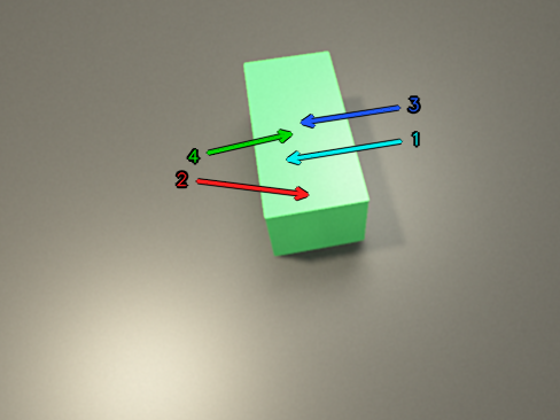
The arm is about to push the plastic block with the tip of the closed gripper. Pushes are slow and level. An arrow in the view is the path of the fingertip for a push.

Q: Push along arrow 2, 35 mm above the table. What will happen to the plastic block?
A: It slides, and turns counterclockwise by about 30° (seen from above).
